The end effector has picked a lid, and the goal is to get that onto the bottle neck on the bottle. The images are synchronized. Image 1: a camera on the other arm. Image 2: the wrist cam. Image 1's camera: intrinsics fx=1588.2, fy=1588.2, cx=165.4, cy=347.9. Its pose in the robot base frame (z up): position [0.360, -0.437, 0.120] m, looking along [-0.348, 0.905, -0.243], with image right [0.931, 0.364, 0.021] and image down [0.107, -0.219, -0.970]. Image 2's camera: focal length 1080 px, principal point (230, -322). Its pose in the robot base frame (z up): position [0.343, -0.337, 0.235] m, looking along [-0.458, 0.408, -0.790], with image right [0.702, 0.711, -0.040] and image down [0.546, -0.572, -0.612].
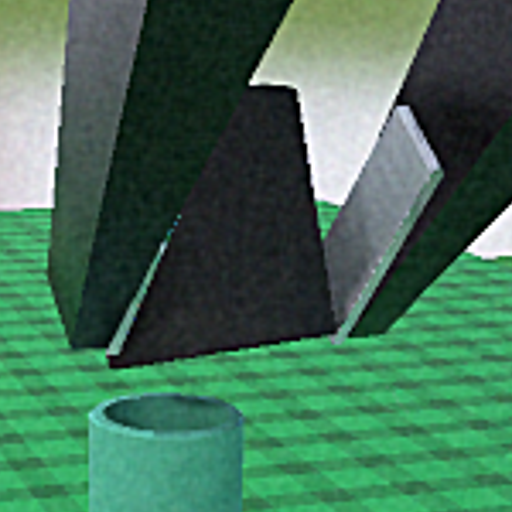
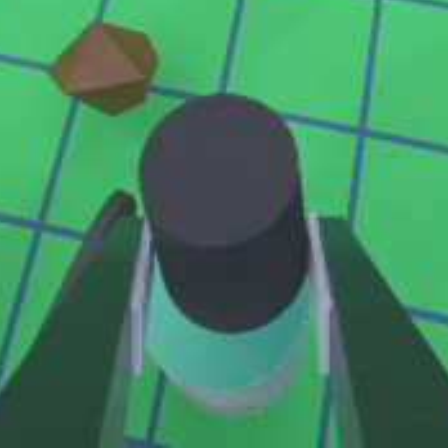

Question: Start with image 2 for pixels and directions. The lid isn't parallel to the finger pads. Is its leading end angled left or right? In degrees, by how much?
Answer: Right, 6°
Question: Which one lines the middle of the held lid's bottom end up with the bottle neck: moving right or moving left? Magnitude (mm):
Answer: Left, 3.5 mm
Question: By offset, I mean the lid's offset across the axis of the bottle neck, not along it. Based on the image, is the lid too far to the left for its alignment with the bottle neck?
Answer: No
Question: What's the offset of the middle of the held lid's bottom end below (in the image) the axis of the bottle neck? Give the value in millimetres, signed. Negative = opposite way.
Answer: +2.6
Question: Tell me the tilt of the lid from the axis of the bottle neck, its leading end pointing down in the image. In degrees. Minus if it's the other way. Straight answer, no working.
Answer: +18
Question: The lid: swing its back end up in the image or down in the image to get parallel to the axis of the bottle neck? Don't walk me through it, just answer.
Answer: Down
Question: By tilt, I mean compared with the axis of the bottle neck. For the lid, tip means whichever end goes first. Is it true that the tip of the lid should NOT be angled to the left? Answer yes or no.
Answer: no
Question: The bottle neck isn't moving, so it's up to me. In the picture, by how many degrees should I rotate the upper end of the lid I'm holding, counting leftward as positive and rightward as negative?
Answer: -4°
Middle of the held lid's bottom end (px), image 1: (222, 352)
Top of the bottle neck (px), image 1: (167, 412)
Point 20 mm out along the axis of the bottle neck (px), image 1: (172, 161)
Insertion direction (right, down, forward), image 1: [-0.02, 0.97, 0.24]
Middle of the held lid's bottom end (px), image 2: (234, 255)
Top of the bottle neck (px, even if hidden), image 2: (208, 240)
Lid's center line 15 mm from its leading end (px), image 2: (221, 185)
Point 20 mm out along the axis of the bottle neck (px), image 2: (198, 204)
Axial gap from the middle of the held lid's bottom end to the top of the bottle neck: 5.3 mm
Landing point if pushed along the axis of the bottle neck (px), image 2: (236, 263)
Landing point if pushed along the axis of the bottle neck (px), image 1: (220, 417)
